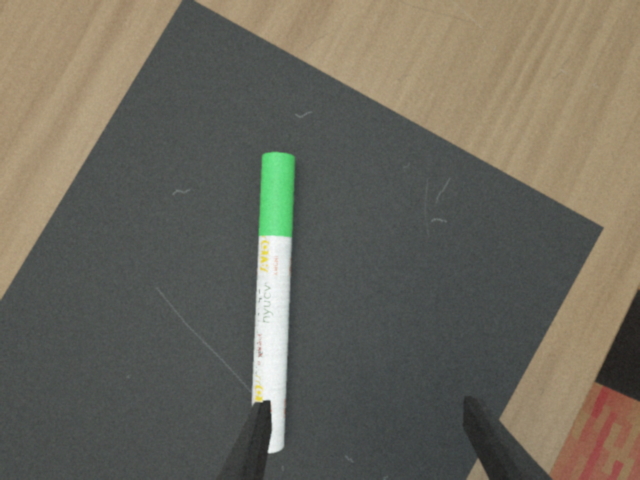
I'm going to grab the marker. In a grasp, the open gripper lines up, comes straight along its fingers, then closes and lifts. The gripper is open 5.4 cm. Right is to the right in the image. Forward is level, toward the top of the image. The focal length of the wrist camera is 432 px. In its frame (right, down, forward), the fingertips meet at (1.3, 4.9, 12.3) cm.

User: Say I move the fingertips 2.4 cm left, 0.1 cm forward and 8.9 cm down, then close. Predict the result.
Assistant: It's held firmly, and lifts cleanly.
